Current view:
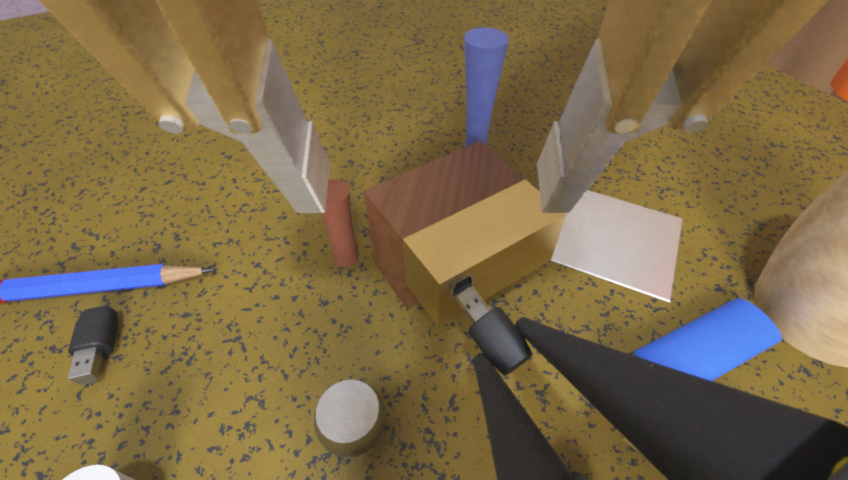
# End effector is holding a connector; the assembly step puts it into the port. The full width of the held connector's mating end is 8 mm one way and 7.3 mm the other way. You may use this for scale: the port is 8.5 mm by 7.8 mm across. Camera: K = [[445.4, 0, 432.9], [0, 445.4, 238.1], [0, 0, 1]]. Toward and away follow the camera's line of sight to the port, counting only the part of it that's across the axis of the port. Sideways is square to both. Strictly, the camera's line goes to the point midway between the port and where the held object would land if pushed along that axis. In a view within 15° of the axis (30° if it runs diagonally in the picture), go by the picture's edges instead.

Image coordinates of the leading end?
(464, 293)
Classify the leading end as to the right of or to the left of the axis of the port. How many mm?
left, 1.3 mm
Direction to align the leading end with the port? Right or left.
right
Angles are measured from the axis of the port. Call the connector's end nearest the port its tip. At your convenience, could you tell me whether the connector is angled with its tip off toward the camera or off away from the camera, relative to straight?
Toward
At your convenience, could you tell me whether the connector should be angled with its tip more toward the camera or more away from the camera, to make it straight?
Away
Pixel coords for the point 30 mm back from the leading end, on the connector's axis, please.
(516, 362)
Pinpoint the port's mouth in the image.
(462, 285)
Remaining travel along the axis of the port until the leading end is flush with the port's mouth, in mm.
3.0 mm
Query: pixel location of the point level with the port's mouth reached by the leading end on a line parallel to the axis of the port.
(459, 287)
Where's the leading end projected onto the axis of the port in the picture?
(467, 291)
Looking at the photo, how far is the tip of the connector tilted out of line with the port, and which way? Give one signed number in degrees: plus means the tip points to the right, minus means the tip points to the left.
3°
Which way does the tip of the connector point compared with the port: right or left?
Right
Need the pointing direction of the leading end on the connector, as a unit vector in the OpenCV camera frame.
[-0.55, -0.71, 0.44]
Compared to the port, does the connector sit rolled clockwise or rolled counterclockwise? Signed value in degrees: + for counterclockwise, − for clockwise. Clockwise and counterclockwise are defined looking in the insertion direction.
23
